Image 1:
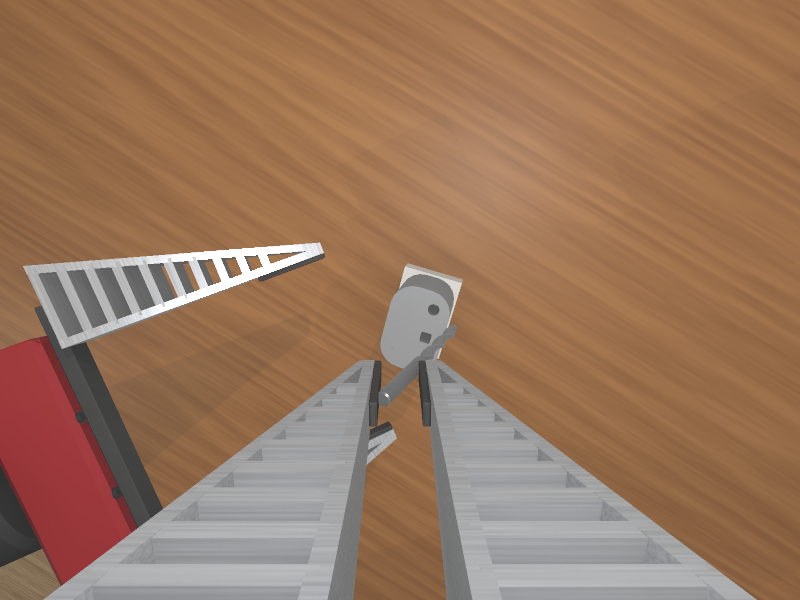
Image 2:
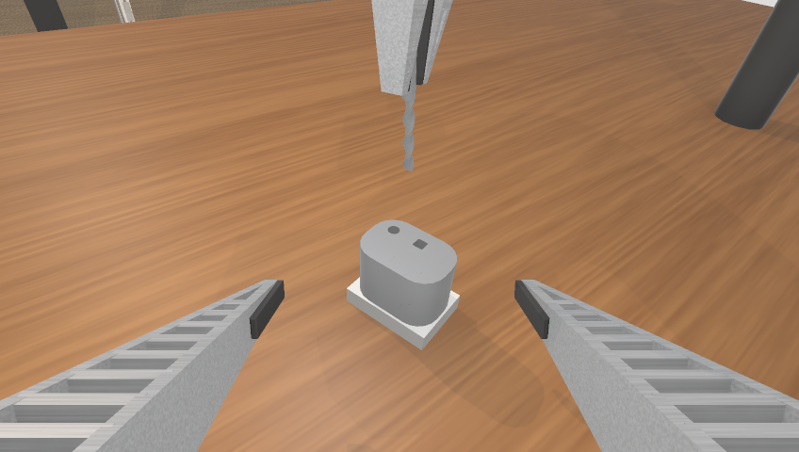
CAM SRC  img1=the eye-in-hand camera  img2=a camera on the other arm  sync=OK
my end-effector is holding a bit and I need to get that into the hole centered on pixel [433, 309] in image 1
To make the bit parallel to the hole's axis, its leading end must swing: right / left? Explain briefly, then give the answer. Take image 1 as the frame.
Leading end at [453, 329]
50 mm back along its center line: [403, 378]
If it were straight, that would be at [441, 380]
The difference has a component of 37.0 px left
At about 3.24 px/mm, that's 37.0 / 3.24 = 11.4 mm
Its back end leans asin(11.4 / 50) = 13° that way, so its leading end points right
Answer: left
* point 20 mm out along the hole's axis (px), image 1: [428, 322]
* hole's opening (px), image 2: [393, 229]
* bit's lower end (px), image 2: [408, 168]
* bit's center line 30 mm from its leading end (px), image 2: [408, 111]
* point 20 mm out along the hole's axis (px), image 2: [396, 193]
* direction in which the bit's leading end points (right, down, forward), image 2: [0.01, 0.59, 0.81]
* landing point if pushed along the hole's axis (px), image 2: [403, 216]
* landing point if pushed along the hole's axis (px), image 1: [457, 311]

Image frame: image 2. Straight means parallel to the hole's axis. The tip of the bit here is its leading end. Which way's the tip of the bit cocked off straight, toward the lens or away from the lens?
Away

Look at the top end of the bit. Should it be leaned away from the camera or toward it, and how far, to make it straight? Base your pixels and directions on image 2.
Away from the camera, 14 degrees
